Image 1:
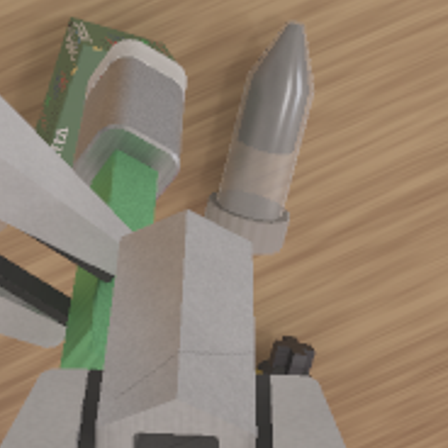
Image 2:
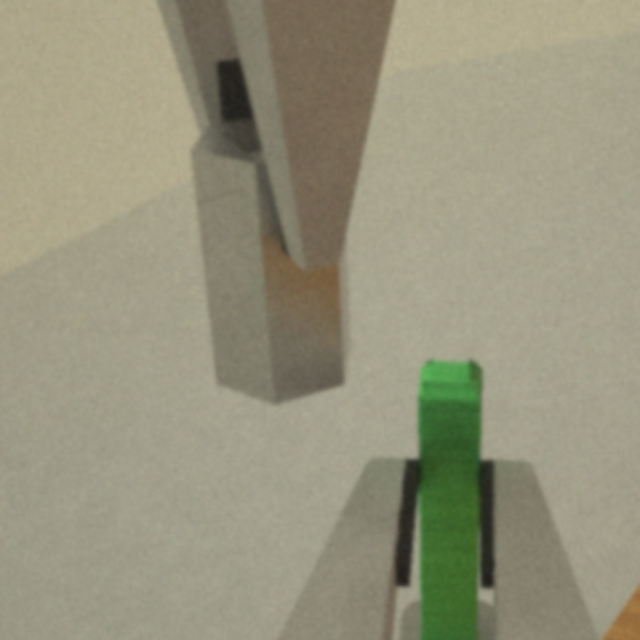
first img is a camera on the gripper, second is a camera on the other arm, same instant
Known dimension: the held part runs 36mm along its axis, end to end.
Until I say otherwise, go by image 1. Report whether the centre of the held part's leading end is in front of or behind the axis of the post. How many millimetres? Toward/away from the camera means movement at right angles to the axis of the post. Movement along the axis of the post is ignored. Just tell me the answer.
in front, 22 mm
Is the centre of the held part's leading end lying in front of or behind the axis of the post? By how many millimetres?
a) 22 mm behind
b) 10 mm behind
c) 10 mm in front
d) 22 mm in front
d
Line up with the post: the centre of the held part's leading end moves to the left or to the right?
left
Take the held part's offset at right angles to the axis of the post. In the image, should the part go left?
Yes
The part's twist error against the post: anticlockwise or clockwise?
The twist error is anticlockwise.
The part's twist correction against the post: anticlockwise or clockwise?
The twist correction is clockwise.
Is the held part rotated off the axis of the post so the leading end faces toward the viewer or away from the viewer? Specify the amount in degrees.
0°
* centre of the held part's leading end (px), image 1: x=185, y=268
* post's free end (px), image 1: x=99, y=371
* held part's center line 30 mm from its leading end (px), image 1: x=177, y=427
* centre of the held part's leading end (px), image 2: x=286, y=367
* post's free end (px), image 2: x=450, y=371
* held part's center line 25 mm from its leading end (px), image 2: x=274, y=211
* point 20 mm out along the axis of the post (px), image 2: x=451, y=249
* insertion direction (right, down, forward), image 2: [-0.02, 0.90, 0.43]
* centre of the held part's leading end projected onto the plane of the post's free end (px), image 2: x=286, y=370
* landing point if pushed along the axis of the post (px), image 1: x=185, y=265
